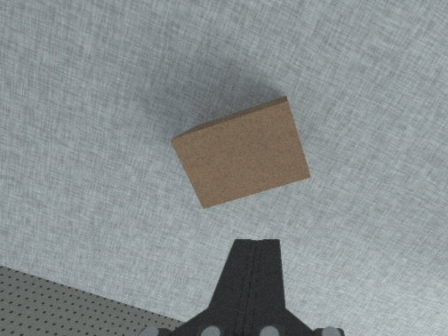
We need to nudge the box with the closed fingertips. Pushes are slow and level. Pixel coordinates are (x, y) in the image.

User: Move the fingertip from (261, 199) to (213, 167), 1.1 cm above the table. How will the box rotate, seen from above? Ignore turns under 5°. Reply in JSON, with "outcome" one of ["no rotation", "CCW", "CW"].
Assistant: {"outcome": "CW"}
